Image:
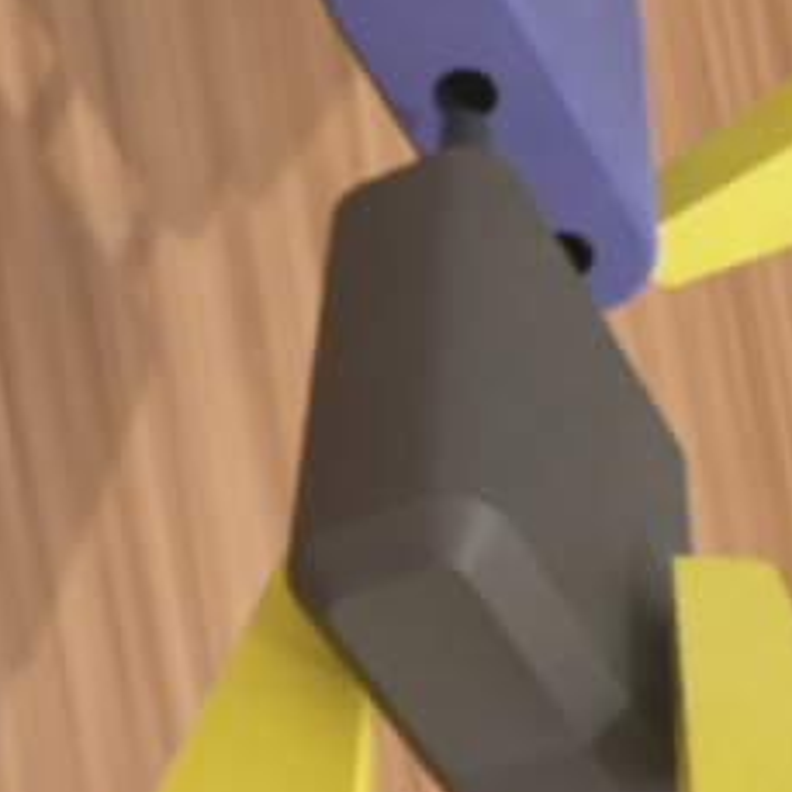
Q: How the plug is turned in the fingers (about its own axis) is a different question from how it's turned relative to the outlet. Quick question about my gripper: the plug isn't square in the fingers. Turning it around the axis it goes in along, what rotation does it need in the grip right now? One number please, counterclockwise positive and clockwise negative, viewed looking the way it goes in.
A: -26°
